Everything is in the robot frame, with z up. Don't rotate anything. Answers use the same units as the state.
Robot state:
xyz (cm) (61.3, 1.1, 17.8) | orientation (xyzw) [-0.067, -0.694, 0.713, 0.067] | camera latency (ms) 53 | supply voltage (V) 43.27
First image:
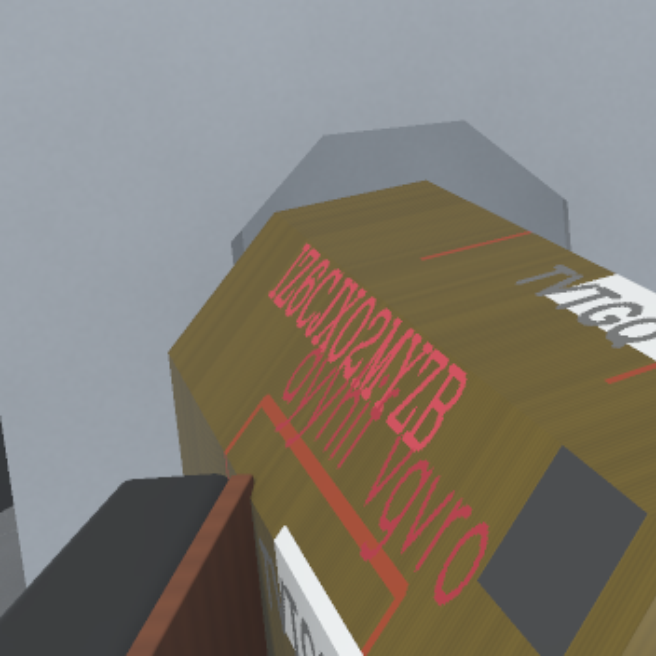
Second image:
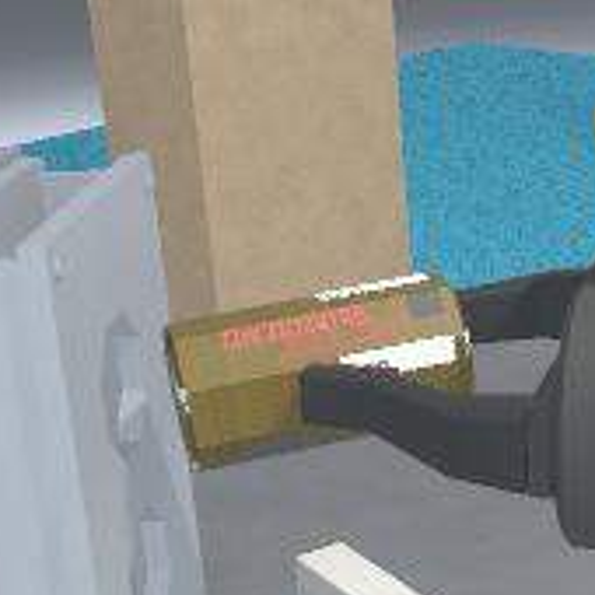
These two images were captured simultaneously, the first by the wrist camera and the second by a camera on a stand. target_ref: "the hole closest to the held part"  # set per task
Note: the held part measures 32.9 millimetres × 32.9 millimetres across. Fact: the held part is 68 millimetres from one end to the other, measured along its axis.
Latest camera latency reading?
53 ms
